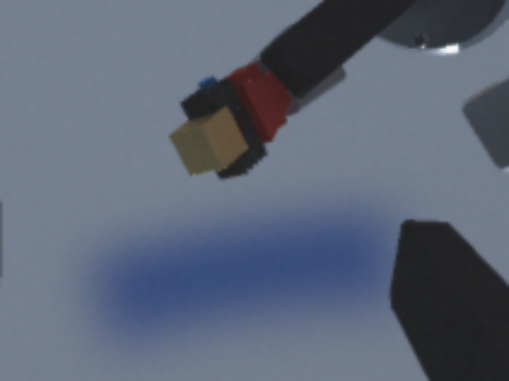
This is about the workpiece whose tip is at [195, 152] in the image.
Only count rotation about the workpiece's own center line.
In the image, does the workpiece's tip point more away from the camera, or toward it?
toward
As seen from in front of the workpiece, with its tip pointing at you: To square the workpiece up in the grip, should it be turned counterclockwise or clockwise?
counterclockwise
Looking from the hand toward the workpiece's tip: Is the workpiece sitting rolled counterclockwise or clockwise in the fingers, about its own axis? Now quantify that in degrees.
counterclockwise, 19 degrees
